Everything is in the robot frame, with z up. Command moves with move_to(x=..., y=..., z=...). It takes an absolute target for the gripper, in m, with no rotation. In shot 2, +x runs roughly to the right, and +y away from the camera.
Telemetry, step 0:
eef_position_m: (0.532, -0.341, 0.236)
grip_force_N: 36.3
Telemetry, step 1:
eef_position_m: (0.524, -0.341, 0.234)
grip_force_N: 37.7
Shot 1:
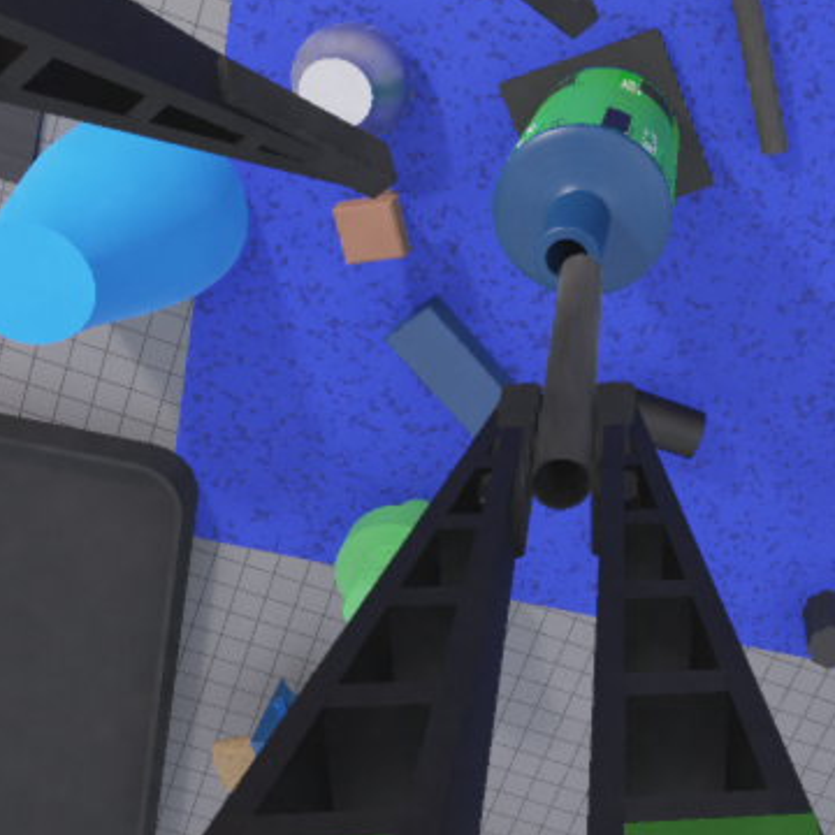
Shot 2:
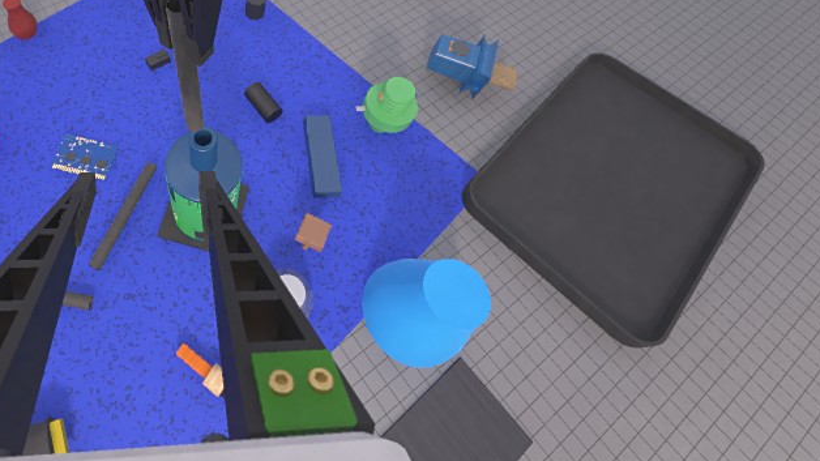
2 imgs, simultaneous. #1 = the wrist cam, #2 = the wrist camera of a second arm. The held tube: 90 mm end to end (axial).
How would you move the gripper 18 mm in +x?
move_to(x=0.542, y=-0.341, z=0.234)
